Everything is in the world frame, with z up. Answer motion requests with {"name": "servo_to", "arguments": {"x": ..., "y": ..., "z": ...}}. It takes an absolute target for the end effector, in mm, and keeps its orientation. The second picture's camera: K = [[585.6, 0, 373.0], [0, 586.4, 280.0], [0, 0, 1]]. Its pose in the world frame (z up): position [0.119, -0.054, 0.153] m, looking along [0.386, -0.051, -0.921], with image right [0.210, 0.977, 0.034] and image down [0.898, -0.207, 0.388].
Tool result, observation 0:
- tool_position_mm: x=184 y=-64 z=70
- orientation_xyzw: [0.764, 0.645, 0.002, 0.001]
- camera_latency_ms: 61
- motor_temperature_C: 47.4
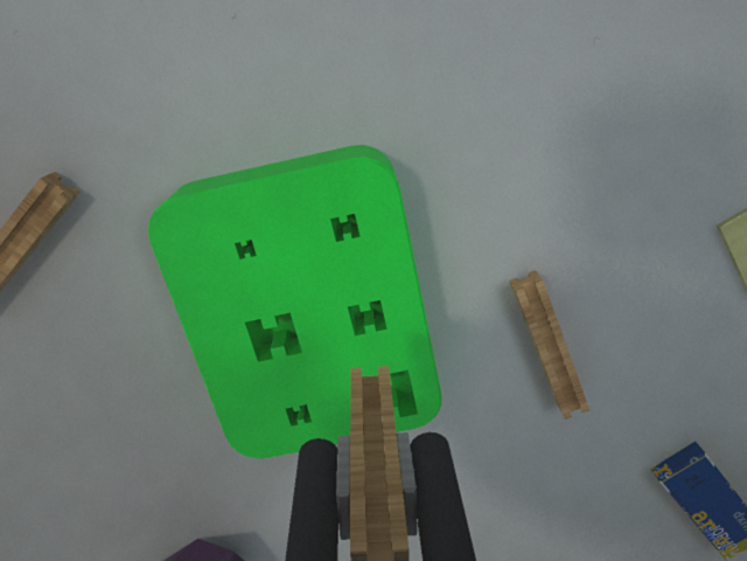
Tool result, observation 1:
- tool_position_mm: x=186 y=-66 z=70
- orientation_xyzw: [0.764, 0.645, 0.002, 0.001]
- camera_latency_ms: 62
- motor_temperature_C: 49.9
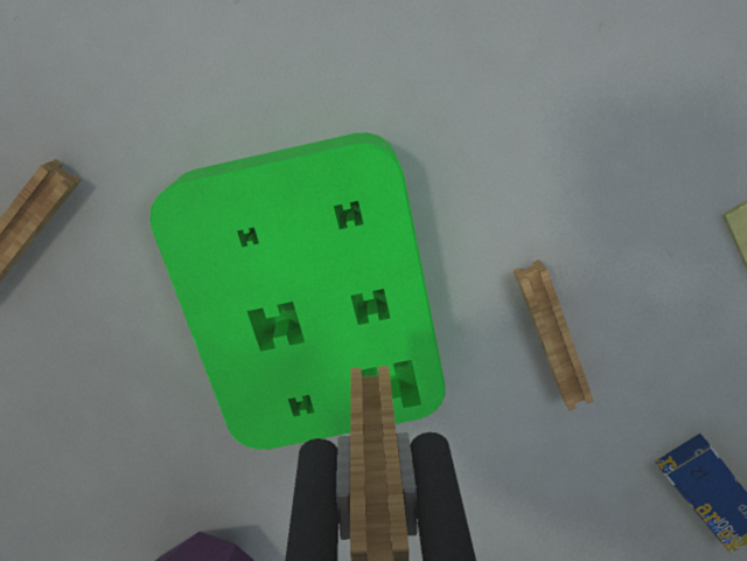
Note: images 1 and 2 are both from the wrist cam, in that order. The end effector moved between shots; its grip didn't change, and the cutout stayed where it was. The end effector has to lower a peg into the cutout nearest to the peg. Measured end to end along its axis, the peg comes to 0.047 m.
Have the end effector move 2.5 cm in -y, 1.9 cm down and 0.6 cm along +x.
{"name": "servo_to", "arguments": {"x": 192, "y": -91, "z": 51}}

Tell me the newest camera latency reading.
62 ms

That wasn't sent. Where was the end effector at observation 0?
x=184 y=-64 z=70
